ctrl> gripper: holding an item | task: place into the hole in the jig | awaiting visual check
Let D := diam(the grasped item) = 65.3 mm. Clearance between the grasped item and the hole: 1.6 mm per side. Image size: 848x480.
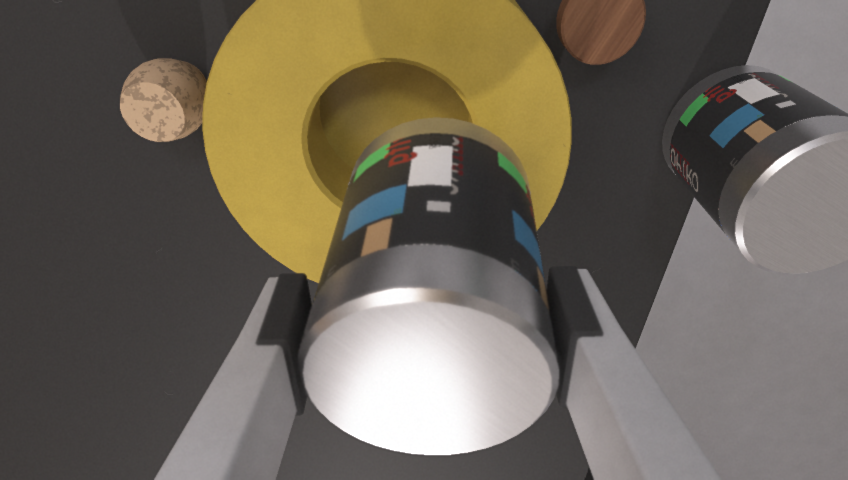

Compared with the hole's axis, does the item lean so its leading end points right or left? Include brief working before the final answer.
Leading end at (439, 197)
50 mm back along its center line: (432, 292)
If it were straight, that would be at (444, 281)
The difference has a component of 11.4 px left
At about 3.4 px/mm, that's 11.4 / 3.4 = 3.4 mm
Its back end leans asin(3.4 / 50) = 4° that way, so its leading end points right
Answer: Right
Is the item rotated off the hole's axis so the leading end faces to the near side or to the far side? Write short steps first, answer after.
Leading end at (439, 197)
50 mm back along its center line: (432, 292)
If it were straight, that would be at (444, 281)
The difference has a component of 12.1 px to the far side
At about 2.67 px/mm, that's 12.1 / 2.67 = 4.5 mm
Its back end leans asin(4.5 / 50) = 5° that way, so its leading end points to the near side
Answer: Near side
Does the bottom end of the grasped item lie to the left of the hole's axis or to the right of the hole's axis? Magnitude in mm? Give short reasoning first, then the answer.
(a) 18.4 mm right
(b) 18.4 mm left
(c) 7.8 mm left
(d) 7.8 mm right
Leading end at (439, 197), hole at (391, 148)
Gap along the axis ≈ 30.1 mm
Pushed straight in, it lands at (436, 161)
Its miss has a component of 45.1 px right
Scale that way ≈ 2.45 px/mm
Offset = 45.1 / 2.45 = 18.4 mm
Answer: a
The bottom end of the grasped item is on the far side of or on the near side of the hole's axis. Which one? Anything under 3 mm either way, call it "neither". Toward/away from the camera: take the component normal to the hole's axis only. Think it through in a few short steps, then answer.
Leading end at (439, 197), hole at (391, 148)
Gap along the axis ≈ 30.1 mm
Pushed straight in, it lands at (436, 161)
Its miss has a component of 11.9 px to the far side
Scale that way ≈ 2.25 px/mm
Offset = 11.9 / 2.25 = 5.3 mm
Answer: Far side
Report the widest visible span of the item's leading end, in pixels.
168
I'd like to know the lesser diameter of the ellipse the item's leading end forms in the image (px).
139
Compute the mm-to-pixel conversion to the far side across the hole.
2.3
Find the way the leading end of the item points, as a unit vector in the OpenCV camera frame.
[0.05, -0.63, 0.77]
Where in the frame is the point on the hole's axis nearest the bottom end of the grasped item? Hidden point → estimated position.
(388, 183)
